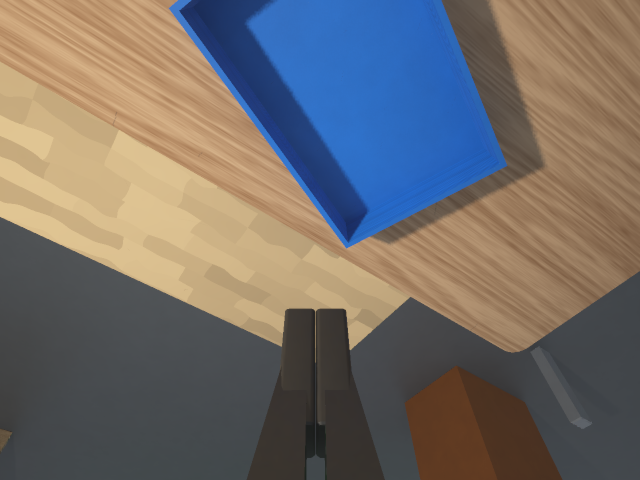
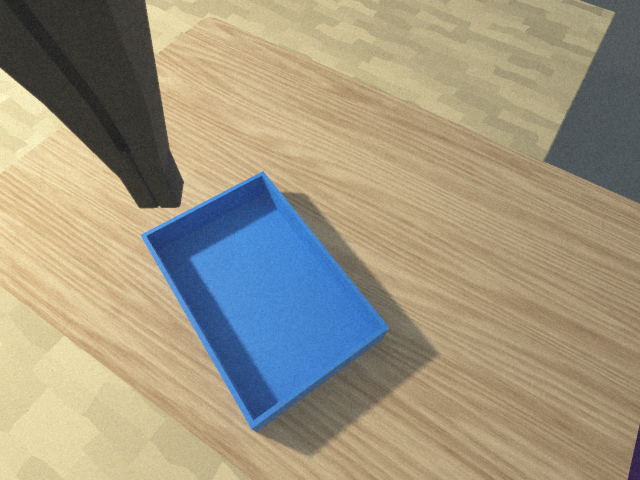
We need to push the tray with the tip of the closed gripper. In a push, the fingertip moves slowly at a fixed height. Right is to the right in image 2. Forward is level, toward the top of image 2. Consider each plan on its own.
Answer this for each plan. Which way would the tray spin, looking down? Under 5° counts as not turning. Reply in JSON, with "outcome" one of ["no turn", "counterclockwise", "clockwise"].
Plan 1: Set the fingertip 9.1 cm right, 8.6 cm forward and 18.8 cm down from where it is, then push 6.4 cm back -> {"outcome": "clockwise"}
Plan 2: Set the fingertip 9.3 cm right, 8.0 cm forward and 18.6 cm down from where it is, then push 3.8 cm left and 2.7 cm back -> {"outcome": "no turn"}
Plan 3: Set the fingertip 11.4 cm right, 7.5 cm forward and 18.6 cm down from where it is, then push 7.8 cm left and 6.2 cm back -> {"outcome": "clockwise"}
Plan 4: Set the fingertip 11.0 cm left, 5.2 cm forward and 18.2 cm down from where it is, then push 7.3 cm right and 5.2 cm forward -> {"outcome": "clockwise"}
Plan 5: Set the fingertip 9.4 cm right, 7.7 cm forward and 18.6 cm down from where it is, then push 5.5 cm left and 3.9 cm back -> {"outcome": "no turn"}
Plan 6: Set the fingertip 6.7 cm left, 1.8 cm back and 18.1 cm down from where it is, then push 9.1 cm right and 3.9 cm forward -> {"outcome": "counterclockwise"}
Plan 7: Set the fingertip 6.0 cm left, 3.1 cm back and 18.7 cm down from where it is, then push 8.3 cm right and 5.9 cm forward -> {"outcome": "no turn"}
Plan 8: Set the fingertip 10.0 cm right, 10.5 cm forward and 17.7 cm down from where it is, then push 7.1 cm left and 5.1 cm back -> {"outcome": "counterclockwise"}
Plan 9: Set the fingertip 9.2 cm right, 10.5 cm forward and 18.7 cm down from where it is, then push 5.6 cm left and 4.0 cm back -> {"outcome": "counterclockwise"}
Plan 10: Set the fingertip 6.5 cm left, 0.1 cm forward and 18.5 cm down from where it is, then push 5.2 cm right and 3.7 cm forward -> {"outcome": "clockwise"}
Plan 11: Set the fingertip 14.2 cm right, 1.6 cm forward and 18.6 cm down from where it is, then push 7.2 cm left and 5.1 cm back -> {"outcome": "clockwise"}
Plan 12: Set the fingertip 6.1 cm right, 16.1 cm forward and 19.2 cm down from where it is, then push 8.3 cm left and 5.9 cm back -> {"outcome": "counterclockwise"}
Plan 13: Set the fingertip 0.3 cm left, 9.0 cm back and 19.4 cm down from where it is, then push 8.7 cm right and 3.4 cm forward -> {"outcome": "counterclockwise"}
